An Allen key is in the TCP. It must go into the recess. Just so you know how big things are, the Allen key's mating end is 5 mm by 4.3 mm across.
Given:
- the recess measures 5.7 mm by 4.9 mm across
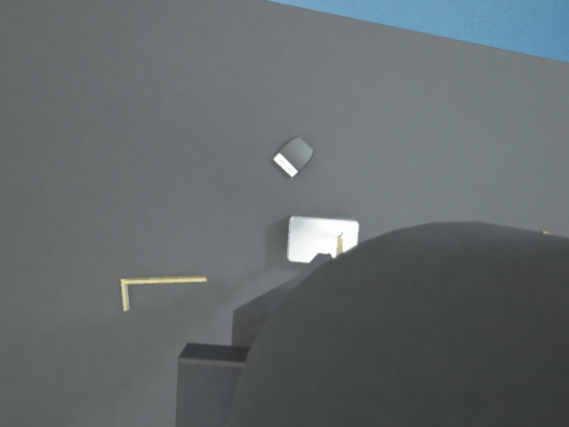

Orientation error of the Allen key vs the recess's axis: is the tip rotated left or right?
Right
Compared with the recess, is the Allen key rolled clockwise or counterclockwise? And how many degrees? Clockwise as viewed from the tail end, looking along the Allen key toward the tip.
Unclear from this view: probably between 20.0 degrees clockwise and 16.0 degrees counterclockwise. A closer look or another angle would help.
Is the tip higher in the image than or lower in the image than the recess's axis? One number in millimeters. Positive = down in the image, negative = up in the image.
4
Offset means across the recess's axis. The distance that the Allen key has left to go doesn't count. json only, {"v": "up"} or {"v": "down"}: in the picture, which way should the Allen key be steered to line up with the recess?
{"v": "up"}
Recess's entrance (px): [339, 233]
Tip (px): [340, 240]
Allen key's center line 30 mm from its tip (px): [339, 250]
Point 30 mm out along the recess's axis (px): [347, 241]
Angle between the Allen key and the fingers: 10.2 degrees
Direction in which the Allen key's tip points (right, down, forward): [0.19, -0.13, 0.97]
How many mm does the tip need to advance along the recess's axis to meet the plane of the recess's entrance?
Unclear from nearly end-on: roughly 0 to 12 mm. A side view would help.
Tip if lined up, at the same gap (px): [341, 234]
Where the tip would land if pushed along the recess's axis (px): [338, 238]
